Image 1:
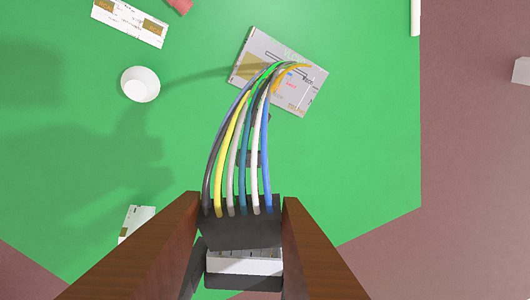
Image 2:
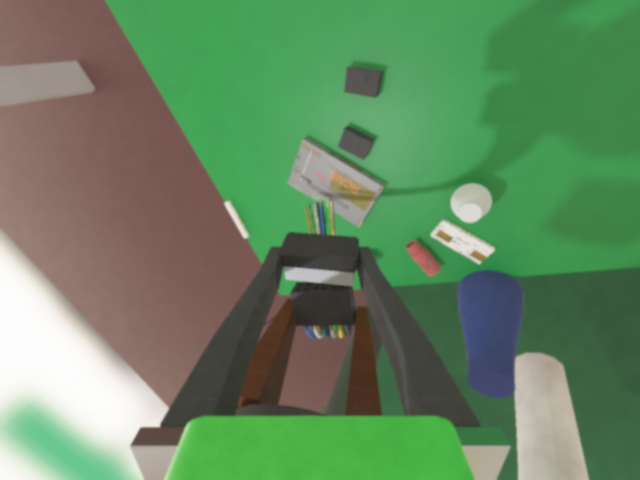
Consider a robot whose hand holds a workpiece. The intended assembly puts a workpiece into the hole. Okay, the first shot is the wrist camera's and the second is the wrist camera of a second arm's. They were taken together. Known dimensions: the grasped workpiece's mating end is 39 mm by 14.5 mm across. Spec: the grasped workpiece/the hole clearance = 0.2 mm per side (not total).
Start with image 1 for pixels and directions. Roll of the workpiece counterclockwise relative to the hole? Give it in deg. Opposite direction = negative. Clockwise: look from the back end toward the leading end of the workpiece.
0
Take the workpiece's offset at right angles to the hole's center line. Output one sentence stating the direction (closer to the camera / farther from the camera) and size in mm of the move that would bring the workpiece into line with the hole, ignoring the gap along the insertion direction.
Move it 3 mm farther from the camera.
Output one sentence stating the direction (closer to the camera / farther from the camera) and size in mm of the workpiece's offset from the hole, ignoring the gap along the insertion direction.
The workpiece is 3 mm closer to the camera.
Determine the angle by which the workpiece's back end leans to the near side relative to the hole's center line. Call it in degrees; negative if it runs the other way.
18
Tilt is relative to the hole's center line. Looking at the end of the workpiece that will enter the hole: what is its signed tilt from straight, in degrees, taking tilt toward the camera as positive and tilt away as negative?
-18°
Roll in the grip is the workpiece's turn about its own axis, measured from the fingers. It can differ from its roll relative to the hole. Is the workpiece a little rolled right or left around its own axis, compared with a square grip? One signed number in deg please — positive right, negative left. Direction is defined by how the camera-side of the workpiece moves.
2
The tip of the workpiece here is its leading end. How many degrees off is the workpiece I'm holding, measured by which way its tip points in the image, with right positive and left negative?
11°
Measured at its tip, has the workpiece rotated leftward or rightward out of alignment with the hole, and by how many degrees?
Rightward, 11°
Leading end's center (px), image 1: (247, 237)
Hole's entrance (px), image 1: (246, 246)
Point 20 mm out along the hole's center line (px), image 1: (248, 218)
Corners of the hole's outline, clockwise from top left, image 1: (214, 235), (279, 239), (281, 258), (209, 254)
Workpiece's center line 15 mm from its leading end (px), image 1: (242, 221)
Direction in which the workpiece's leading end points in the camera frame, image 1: [0.11, 0.77, 0.63]
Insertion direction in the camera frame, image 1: [-0.07, 0.92, 0.37]
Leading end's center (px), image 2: (320, 285)
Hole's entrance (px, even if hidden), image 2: (321, 272)
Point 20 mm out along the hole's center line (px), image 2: (322, 292)
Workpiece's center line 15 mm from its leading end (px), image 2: (324, 305)
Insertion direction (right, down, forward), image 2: [-0.04, -0.78, -0.63]
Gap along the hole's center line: 9 mm
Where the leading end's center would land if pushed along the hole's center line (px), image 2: (320, 275)
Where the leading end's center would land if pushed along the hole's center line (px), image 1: (246, 250)
